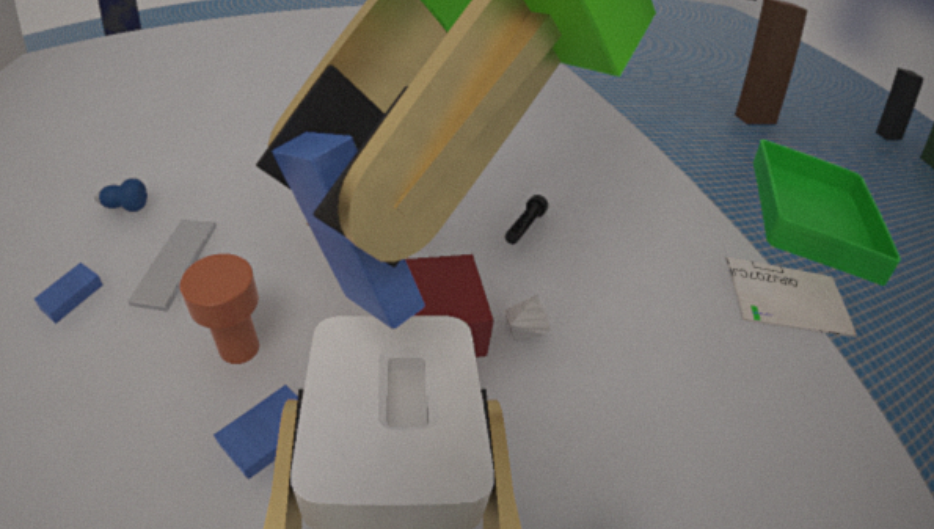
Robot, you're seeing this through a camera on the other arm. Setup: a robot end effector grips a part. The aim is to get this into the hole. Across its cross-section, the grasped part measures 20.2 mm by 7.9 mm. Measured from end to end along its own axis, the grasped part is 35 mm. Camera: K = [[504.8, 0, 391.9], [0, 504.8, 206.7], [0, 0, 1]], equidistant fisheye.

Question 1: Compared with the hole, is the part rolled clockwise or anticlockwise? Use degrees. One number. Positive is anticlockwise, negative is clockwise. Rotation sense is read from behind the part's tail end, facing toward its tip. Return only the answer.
34.7
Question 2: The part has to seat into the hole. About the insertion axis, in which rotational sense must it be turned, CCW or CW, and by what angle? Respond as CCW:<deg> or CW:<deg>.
CW:34.7
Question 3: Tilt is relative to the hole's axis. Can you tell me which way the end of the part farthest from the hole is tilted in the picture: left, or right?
Left
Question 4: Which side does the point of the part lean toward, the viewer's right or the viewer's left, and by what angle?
The viewer's right, 21.2°
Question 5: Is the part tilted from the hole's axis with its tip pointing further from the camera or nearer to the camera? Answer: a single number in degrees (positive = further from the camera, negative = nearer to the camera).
-4.8
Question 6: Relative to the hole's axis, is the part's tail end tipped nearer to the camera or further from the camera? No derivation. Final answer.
Further
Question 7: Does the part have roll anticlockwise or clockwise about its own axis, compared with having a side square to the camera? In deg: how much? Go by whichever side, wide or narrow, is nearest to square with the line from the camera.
18.2 degrees anticlockwise
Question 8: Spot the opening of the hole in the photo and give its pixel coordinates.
(407, 385)
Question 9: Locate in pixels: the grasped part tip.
(382, 300)
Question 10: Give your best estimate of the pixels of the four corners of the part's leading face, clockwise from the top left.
(344, 295), (373, 275), (426, 305), (393, 330)
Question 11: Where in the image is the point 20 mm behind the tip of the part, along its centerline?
(341, 215)
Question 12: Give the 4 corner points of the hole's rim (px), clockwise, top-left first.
(387, 352), (425, 352), (429, 421), (386, 422)
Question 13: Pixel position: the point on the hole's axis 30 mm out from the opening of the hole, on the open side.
(410, 286)
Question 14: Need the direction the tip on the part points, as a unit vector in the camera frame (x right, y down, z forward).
[0.36, 0.85, 0.39]
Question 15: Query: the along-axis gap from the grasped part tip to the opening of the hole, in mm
26.8
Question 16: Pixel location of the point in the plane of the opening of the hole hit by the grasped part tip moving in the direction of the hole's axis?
(384, 387)
